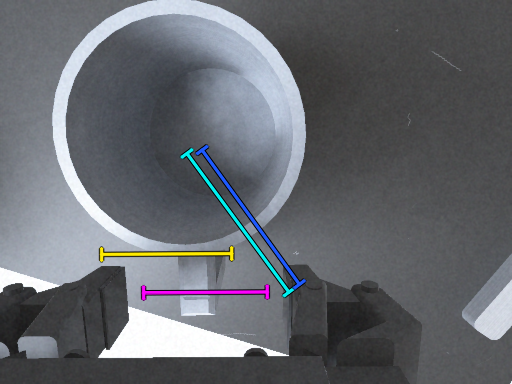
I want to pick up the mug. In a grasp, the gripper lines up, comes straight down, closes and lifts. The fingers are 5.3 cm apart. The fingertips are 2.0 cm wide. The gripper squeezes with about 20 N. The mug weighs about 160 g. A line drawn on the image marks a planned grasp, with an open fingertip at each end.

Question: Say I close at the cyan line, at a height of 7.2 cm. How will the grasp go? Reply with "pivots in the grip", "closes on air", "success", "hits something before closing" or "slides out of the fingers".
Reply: success
